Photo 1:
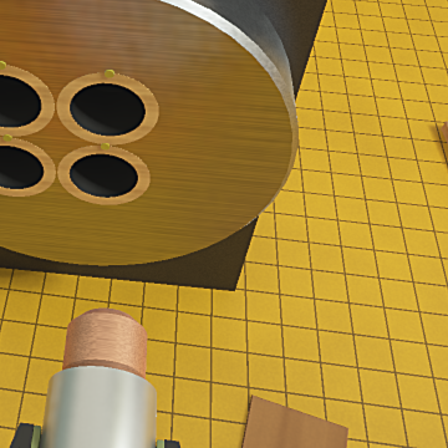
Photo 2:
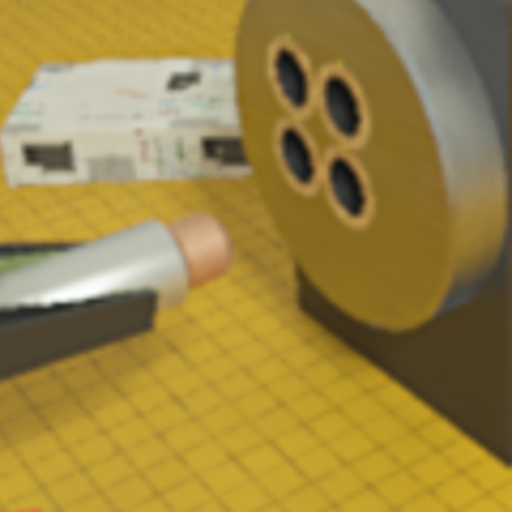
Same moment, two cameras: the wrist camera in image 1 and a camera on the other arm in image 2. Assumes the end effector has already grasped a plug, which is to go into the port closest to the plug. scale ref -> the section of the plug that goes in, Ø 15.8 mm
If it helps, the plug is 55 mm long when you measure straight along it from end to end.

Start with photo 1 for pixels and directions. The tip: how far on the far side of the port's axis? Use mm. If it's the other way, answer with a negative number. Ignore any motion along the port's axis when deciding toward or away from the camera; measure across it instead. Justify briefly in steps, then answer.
Photo 1: tip at (107, 322), port at (103, 176)
Photo 2: tip at (220, 241), port at (346, 187)
Let g be the gap along the axis, d the offset away from photo 1's camera, and s the offset to the right in photo 1
s ≈ 3.8 mm
In photo 1 it looks 28.6 mm out along the axis: 0.78 g + 0.63 d - 0.01 s = 28.6
In photo 2 it looks 0.9 mm across the axis (down is positive): 0.83 d + 0.56 s = 0.9
Solving: g = 37.9 mm, d = -1.5 mm
So: -1.5

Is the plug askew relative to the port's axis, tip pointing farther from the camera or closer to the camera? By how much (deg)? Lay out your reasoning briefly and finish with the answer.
If it were straight, the plug would be seen about 62° from end-on
It's seen about 62° from end-on
Its back end leans 62 - 62 = 0°
So: 0°
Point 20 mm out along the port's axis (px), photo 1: (96, 247)
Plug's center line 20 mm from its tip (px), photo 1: (99, 423)
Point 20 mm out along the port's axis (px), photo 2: (278, 213)
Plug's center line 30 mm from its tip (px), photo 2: (98, 289)
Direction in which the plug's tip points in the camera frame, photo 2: [0.75, -0.27, 0.61]
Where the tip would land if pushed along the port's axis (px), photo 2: (355, 187)
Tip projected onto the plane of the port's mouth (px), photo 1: (120, 174)
